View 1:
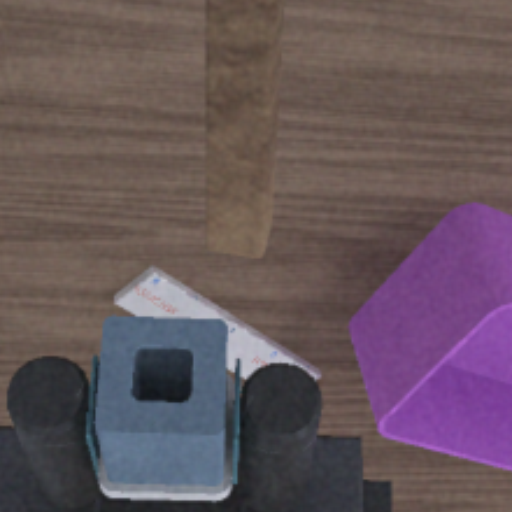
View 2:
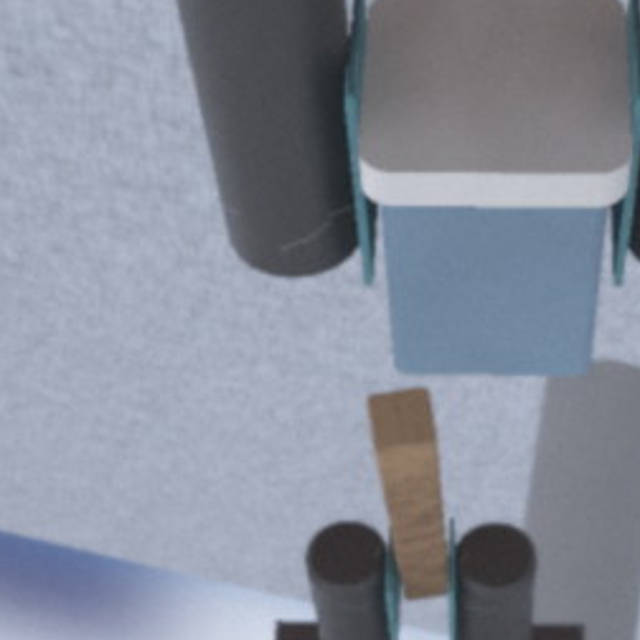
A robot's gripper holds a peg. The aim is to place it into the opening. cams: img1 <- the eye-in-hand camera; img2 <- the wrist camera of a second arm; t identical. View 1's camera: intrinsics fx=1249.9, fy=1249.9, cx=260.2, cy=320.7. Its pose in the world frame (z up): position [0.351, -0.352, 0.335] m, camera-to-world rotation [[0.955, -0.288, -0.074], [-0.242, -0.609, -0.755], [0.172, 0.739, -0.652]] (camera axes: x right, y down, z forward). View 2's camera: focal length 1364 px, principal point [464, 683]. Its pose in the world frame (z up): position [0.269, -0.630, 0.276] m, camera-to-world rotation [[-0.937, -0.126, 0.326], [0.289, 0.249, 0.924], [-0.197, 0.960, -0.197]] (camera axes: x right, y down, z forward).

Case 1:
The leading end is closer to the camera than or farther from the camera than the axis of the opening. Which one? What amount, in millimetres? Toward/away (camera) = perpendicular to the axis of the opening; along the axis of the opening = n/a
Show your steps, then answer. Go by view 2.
View 2: leading end at [401, 418], opening at [492, 299]
View 1: leading end at [239, 236], opening at [162, 374]
Let g be the gap along the axis, d the offset away from view 2's camera, and s the offset to the right in view 2
s ≈ -11.2 mm
In view 2 it looks 14.9 mm out along the axis: 0.68 g - 0.74 d - 0.04 s = 14.9
In view 1 it looks 18.4 mm out along the axis: 0.41 g + 0.89 d + 0.17 s = 18.4
Solving: g = 30.7 mm, d = 8.7 mm
Final answer: Farther, 8.7 mm

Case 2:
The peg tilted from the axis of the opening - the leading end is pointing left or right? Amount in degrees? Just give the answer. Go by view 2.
Left, 1°

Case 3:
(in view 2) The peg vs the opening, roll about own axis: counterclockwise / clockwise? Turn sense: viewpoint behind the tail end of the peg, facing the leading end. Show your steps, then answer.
Across its leading end, its midline runs from [373, 422] to [429, 413]
Matched to the opening, that would run from [372, 418] to [430, 418]
So it's rolled about 10° clockwise
Final answer: Clockwise

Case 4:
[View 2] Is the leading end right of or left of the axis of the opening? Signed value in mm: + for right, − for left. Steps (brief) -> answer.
Leading end at [401, 418], opening at [492, 299]
Gap along the axis ≈ 30.8 mm
Pushed straight in, it lands at [387, 242]
Its miss has a component of 103.5 px left
Scale that way ≈ 9.27 px/mm
Offset = 103.5 / 9.27 = 11.2 mm
Final answer: -11.2

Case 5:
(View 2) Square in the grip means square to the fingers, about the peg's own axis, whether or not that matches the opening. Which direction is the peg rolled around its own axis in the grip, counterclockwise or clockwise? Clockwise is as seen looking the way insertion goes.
Clockwise

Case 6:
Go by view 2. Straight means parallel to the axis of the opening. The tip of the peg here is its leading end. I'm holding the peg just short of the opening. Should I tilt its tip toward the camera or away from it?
Away from the camera.

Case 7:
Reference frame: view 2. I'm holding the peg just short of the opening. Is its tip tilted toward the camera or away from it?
Toward the camera.
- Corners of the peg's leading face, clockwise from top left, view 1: [219, 214], [269, 222], [259, 258], [208, 250]
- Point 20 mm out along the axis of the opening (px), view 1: [157, 318]
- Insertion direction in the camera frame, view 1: [-0.03, 0.45, 0.89]
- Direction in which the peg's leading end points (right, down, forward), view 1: [-0.03, 0.65, 0.76]
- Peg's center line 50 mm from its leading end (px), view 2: [419, 544]
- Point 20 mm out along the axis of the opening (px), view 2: [491, 416]
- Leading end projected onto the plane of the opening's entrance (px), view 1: [236, 331]

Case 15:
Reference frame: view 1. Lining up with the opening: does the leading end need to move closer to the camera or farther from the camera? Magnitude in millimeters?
Closer, 7.2 mm

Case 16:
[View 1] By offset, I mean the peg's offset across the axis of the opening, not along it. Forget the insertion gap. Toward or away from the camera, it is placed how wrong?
Too far away from the camera
